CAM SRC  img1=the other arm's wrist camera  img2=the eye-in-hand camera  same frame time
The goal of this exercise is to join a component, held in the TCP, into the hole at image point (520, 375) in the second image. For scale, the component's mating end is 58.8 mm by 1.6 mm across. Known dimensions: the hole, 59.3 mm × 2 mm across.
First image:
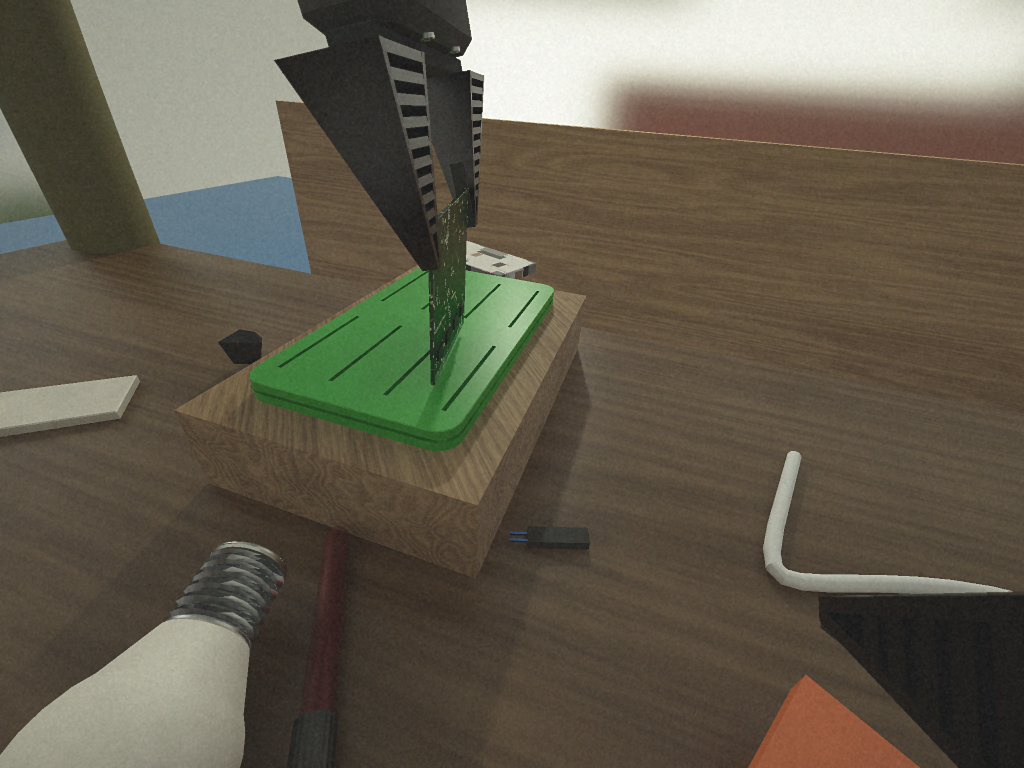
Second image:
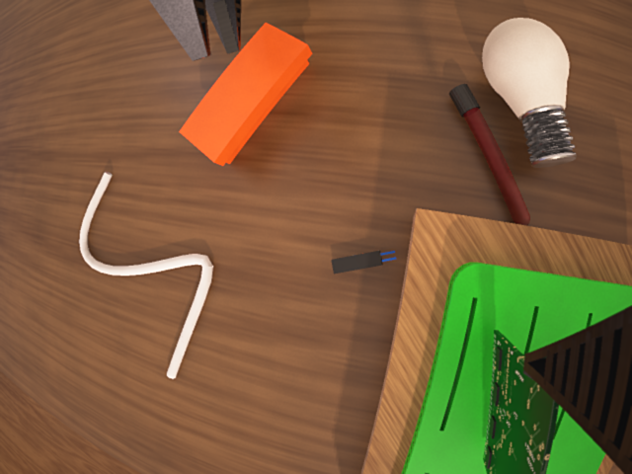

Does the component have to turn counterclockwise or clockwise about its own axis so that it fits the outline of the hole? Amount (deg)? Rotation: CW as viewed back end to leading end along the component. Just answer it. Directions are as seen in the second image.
clockwise, 11.5°

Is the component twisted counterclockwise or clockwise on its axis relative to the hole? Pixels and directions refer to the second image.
counterclockwise

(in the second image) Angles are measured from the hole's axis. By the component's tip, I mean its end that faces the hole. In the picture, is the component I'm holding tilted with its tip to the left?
No

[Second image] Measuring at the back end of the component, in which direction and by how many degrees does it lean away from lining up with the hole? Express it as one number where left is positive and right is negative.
+2.4°

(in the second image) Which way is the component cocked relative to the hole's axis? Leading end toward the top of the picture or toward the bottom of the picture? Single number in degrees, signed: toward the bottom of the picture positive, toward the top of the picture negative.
1.9

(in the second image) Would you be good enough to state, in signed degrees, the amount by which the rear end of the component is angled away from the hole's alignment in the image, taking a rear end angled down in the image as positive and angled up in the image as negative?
-1.9°

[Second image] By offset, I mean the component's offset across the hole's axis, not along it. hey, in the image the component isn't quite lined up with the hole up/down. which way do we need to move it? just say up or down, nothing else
up

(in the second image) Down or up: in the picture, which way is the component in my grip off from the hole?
down

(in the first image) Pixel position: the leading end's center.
(449, 350)

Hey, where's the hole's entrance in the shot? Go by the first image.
(419, 361)

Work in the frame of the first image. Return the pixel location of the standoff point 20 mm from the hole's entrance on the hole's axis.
(416, 323)

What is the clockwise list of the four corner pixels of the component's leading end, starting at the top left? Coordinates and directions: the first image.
(460, 323), (463, 323), (434, 384), (431, 384)

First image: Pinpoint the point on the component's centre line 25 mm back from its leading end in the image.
(449, 303)

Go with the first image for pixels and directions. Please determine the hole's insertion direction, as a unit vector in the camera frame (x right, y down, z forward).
[-0.06, 0.83, 0.56]

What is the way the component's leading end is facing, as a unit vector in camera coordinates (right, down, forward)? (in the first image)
[-0.09, 0.80, 0.59]

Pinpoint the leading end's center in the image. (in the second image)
(491, 398)

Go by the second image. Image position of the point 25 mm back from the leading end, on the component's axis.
(504, 426)

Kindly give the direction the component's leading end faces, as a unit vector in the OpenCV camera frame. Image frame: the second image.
[0.28, 0.05, 0.96]

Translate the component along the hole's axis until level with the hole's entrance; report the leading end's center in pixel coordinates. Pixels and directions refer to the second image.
(489, 395)

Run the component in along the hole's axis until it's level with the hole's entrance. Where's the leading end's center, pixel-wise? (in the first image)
(449, 356)

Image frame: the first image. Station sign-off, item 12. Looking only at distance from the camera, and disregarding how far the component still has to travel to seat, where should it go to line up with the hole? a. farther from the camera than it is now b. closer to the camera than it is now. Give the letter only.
b

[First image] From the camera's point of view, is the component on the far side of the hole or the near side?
The far side

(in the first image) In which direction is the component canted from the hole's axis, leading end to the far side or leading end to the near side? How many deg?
far side, 2.6°

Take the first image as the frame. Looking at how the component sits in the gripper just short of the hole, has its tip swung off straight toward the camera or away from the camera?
Its tip has swung 2.6° away from the camera.

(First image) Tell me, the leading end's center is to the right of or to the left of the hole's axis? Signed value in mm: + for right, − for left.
14.5
